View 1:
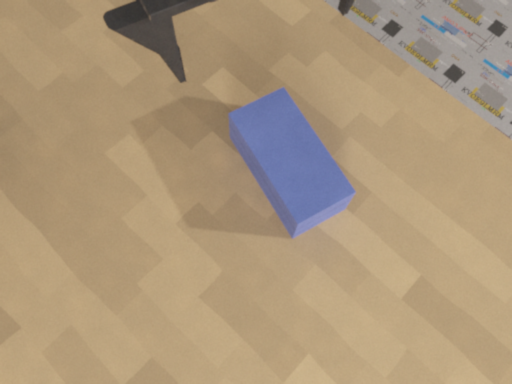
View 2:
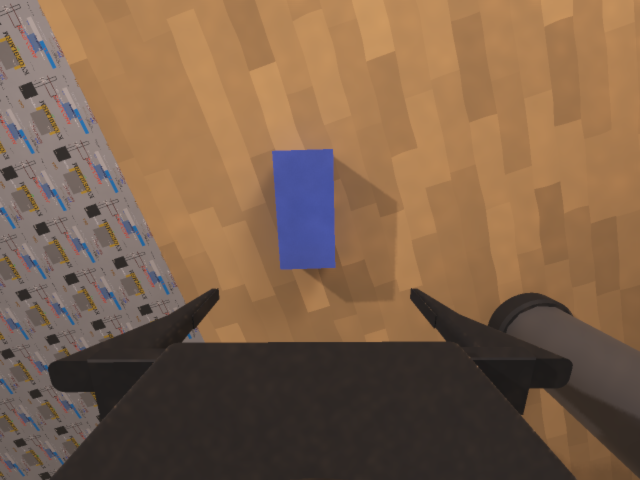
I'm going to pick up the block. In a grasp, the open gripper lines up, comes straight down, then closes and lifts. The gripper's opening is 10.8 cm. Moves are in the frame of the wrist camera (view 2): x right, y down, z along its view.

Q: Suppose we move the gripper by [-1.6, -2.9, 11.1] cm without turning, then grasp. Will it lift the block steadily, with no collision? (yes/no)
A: yes

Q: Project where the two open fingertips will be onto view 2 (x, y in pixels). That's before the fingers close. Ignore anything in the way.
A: [247, 240] and [355, 241]
